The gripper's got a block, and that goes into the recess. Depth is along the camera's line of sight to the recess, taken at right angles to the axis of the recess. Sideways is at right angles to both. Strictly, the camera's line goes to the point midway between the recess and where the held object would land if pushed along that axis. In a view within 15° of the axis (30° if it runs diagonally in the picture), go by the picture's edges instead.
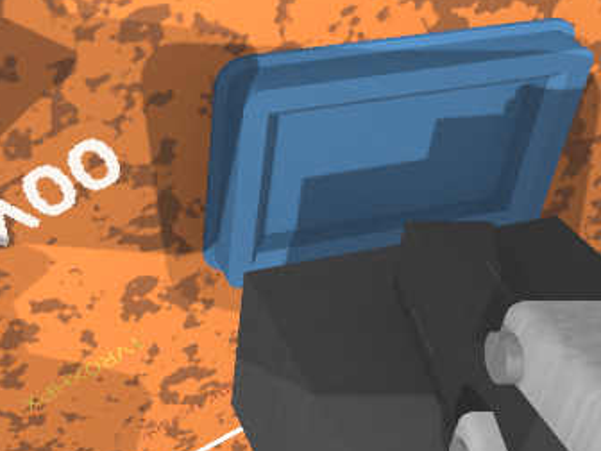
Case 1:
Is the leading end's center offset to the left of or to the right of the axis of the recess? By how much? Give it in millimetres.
16.2 mm left
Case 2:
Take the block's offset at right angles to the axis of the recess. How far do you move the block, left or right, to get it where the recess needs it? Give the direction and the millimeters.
16.2 mm right
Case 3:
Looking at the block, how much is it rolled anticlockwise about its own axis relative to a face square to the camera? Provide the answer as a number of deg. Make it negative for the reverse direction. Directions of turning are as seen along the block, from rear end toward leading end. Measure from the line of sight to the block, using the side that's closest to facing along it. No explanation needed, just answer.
-35
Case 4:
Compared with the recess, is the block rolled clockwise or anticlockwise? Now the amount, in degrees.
0°
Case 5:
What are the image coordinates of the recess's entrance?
(406, 172)
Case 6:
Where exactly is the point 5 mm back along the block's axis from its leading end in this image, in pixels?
(406, 331)
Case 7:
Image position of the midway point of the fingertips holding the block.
(413, 354)
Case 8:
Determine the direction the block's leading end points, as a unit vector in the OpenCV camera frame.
[-0.25, -0.52, 0.82]
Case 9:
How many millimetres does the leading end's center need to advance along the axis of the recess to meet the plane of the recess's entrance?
28.8 mm
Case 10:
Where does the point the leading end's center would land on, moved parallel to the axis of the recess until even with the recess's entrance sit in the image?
(308, 196)
